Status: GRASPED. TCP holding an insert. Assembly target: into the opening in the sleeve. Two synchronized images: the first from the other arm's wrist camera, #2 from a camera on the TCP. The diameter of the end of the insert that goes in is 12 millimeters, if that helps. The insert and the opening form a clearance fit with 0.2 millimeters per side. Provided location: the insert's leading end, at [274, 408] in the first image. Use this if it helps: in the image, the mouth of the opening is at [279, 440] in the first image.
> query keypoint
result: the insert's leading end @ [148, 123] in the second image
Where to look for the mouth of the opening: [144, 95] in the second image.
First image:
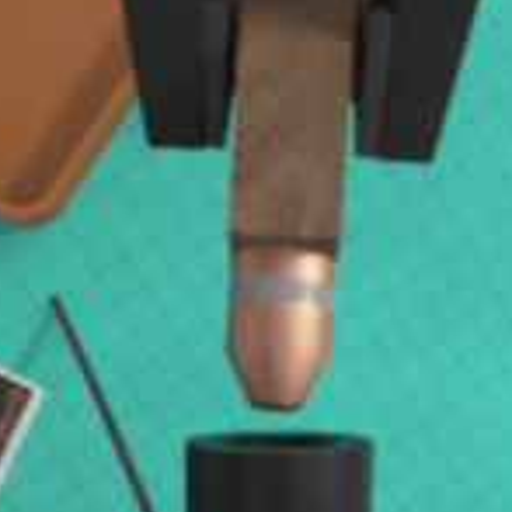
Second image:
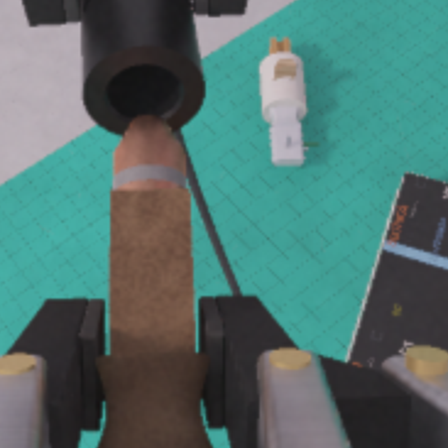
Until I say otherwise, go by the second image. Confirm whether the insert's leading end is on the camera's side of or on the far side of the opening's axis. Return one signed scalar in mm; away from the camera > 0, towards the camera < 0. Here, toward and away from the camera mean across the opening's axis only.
3
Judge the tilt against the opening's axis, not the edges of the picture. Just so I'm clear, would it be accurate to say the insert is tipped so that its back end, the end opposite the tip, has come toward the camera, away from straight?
No
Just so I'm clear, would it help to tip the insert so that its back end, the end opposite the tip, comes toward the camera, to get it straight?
Yes
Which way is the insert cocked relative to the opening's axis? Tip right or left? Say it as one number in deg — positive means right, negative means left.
4
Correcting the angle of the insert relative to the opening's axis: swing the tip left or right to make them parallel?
left
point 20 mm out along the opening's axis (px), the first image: [279, 252]
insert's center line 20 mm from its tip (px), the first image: [285, 234]
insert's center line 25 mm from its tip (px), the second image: [151, 264]
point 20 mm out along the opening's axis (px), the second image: [153, 187]
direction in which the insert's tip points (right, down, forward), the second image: [-0.02, -0.94, 0.34]
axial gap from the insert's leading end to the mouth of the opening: 3 mm
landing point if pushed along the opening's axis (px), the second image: [147, 110]
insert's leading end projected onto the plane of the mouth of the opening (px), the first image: [274, 436]
